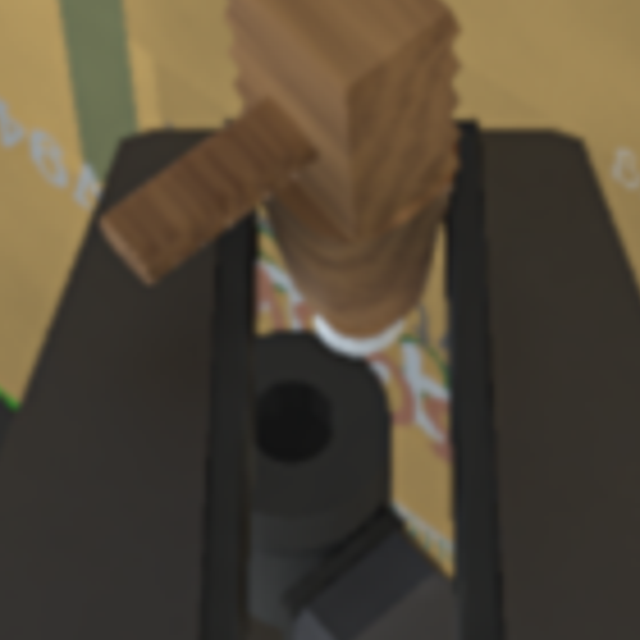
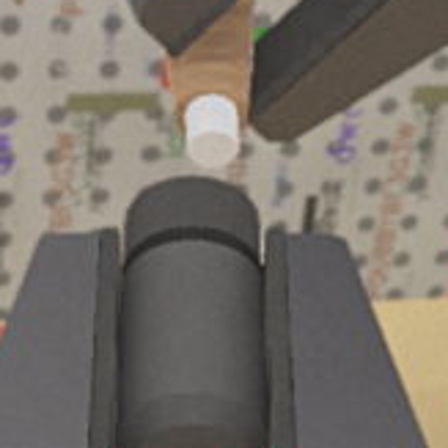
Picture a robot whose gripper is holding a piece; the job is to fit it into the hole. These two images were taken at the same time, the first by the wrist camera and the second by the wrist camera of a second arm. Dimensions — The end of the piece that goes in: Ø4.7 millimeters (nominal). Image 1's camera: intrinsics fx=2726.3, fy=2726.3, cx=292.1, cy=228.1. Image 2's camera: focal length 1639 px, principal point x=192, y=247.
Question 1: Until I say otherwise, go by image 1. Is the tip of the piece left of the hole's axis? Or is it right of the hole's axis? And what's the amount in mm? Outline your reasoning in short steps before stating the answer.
Leading end at x=360, y=314, hole at x=291, y=421
Gap along the axis ≈ 13.2 mm
Pushed straight in, it lands at x=363, y=404
Its miss has a component of 72.8 px right
Scale that way ≈ 17.9 px/mm
Offset = 72.8 / 17.9 = 4.1 mm
=> 4.1 mm right
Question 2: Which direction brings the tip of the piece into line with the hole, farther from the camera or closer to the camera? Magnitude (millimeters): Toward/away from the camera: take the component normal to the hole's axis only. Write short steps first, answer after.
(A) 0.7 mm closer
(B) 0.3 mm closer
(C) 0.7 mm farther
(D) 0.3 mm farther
Image 1: leading end at x=360, y=314, hole at x=291, y=421
Image 2: leading end at x=213, y=149, hole at x=192, y=224
Let g be the gap along the axis, d the offset away from image 1's camera, and s the offset to the right in image 1
s ≈ 4.1 mm
In image 1 it looks 5.1 mm out along the axis: 0.35 g + 0.94 d - 0.04 s = 5.1
In image 2 it looks 6.7 mm out along the axis: 0.71 g - 0.42 d - 0.57 s = 6.7
Solving: g = 13.1 mm, d = 0.7 mm
=> A
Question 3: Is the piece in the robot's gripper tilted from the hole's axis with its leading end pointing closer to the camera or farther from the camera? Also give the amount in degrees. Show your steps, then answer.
Leading end at x=360, y=314
30 mm back along its center line: x=340, y=24
If it were straight, that would be at x=349, y=36
The difference has a component of 12.6 px farther from the camera
At about 21.22 px/mm, that's 12.6 / 21.22 = 0.6 mm
Its tail end leans asin(0.6 / 30) = 1° that way, so its leading end points closer to the camera
=> 1° closer
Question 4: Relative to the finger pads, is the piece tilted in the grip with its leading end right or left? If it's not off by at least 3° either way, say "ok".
ok
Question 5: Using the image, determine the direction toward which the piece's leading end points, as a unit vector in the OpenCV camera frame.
[0.05, 0.43, 0.90]
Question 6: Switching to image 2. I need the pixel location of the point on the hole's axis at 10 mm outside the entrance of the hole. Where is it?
x=192, y=143
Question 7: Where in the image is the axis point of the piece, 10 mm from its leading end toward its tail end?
x=209, y=78
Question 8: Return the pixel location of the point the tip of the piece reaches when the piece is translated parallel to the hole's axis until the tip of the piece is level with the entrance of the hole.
x=214, y=255
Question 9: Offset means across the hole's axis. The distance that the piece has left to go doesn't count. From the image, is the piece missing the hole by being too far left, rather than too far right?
No
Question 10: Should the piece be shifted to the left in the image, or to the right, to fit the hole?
It should be shifted to the left.
